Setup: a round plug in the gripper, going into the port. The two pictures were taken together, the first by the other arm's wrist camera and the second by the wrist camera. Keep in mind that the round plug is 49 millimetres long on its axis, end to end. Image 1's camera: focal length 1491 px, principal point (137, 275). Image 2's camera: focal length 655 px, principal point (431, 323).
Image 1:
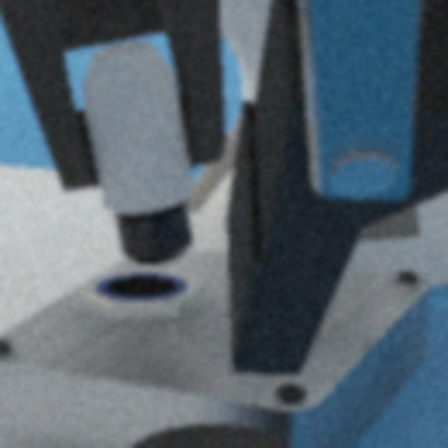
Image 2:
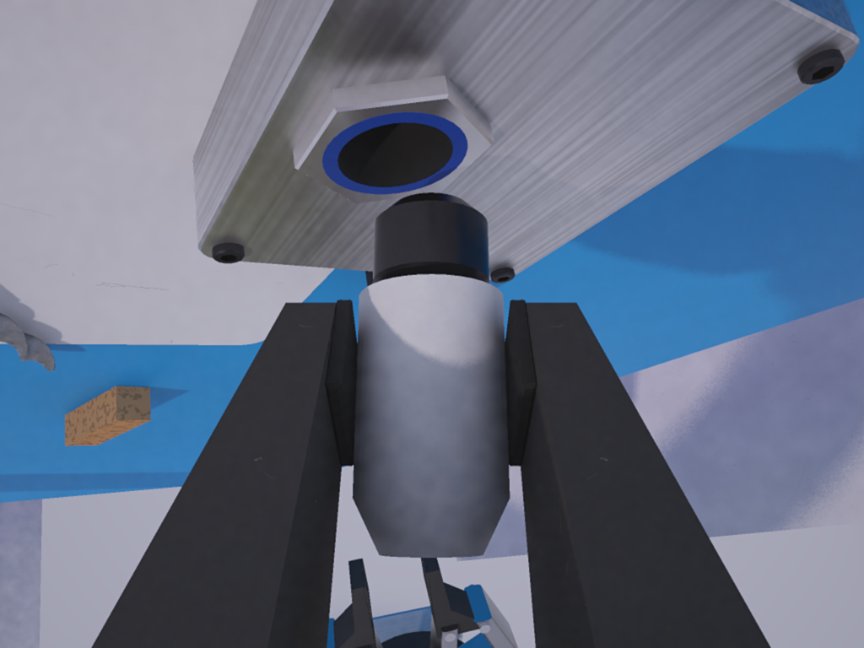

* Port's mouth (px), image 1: (141, 286)
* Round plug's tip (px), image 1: (159, 256)
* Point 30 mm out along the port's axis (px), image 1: (138, 160)
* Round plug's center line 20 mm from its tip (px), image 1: (144, 173)
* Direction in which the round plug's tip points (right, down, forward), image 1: [0.18, 0.93, 0.32]
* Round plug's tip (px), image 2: (431, 211)
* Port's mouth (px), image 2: (395, 157)
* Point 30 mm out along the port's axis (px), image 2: (426, 350)
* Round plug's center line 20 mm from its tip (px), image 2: (431, 340)
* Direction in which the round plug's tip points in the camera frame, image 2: [0.00, -0.96, 0.28]
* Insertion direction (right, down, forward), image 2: [-0.16, -0.94, 0.29]
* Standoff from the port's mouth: 8.1 mm
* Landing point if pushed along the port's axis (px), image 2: (422, 164)
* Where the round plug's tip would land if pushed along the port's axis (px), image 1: (160, 289)

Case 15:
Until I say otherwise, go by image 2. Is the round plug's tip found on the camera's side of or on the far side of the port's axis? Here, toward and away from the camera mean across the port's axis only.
Far side

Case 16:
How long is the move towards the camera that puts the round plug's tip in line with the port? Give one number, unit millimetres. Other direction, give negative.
+3.2

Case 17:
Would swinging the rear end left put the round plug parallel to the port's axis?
No

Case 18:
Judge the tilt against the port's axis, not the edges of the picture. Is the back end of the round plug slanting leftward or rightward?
It slants leftward.

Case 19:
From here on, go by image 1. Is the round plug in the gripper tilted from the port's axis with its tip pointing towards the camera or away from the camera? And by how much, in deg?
1° away

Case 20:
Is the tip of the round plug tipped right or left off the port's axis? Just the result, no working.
Right

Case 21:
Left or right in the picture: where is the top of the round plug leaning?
Left

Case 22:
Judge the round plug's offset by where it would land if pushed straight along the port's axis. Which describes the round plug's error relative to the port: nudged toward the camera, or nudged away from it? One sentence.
It's nudged toward the camera.

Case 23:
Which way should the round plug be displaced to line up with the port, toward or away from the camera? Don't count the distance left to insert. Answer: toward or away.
away
